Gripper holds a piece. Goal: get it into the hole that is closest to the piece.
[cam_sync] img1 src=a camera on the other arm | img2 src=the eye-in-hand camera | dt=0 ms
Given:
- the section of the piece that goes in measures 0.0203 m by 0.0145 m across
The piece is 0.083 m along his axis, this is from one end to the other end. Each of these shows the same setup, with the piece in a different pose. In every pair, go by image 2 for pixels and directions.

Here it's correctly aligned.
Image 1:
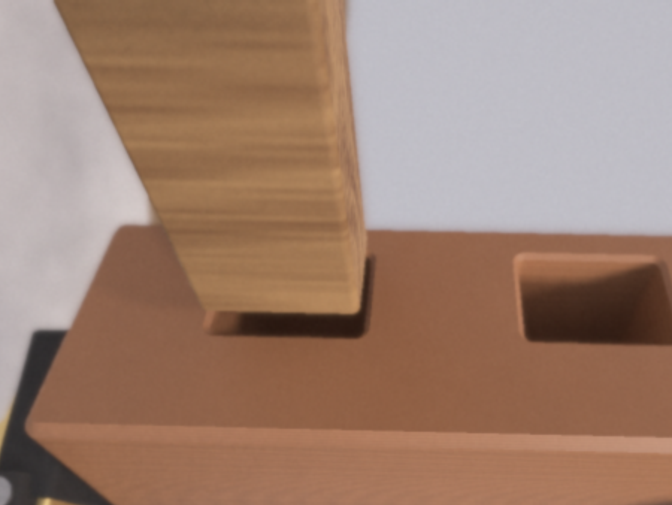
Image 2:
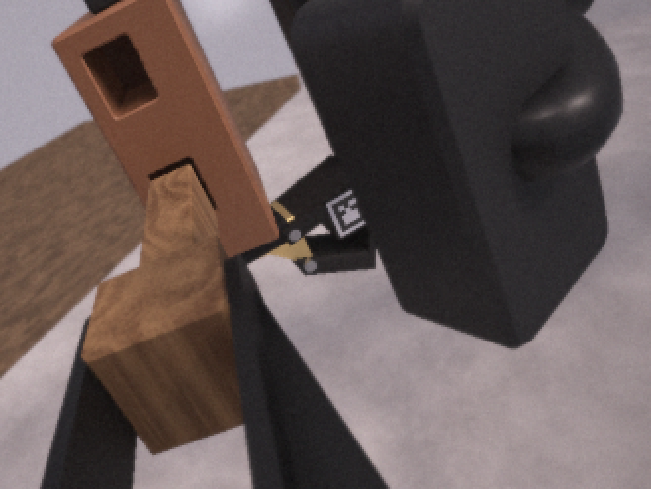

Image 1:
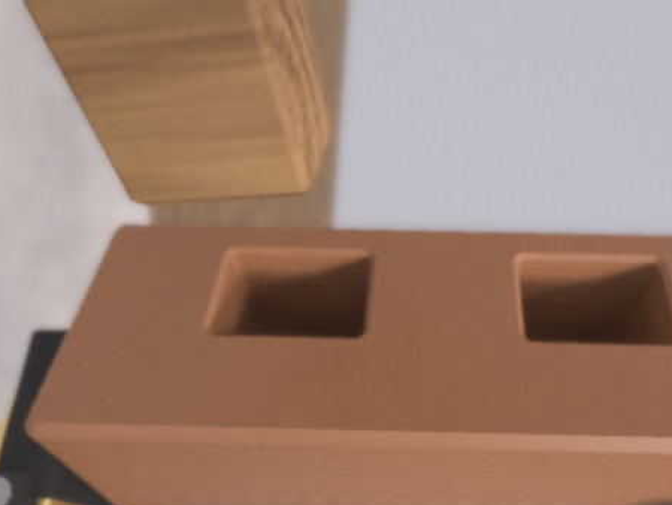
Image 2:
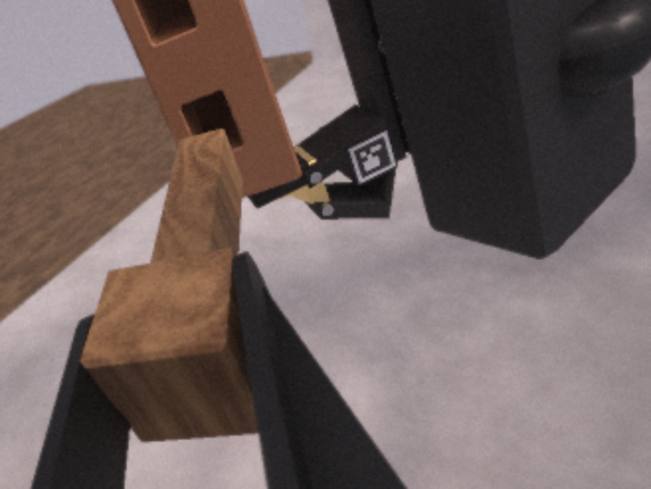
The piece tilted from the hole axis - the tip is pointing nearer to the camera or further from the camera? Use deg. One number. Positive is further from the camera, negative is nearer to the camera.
-9

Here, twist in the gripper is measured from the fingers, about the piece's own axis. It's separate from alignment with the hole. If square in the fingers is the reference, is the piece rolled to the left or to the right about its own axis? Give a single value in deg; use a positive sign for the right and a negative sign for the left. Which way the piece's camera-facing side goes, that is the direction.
5

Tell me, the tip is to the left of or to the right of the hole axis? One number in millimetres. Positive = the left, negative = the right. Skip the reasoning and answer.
1

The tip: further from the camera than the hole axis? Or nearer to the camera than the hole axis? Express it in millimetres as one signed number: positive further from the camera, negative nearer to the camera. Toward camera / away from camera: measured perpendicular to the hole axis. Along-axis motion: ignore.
4
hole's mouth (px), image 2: (212, 126)

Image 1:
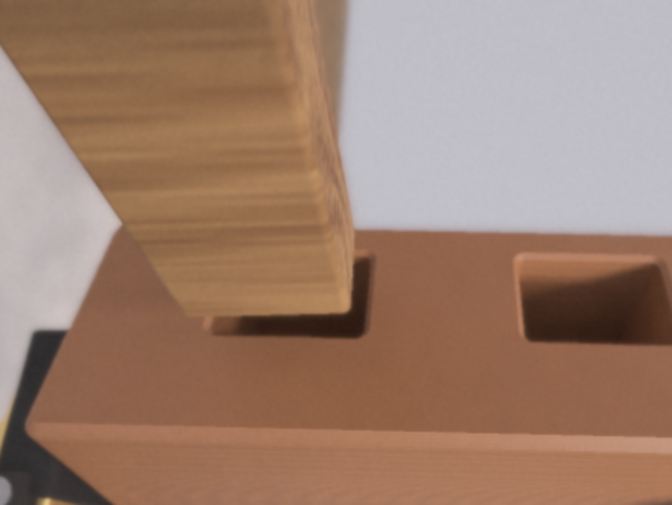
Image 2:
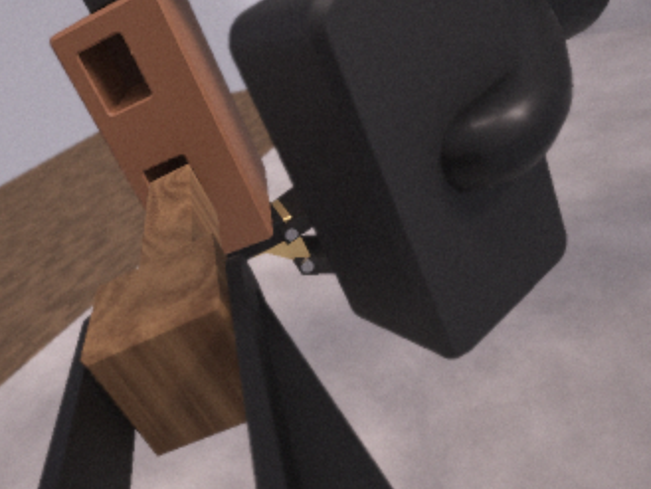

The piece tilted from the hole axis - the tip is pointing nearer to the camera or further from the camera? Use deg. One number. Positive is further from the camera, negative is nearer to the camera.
2

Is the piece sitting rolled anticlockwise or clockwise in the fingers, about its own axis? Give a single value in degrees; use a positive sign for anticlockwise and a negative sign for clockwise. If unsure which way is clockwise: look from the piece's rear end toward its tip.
3

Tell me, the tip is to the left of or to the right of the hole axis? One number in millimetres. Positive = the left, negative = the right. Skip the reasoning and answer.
-3

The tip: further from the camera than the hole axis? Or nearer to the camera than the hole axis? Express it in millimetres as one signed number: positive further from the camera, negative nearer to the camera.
-1
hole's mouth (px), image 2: (176, 190)
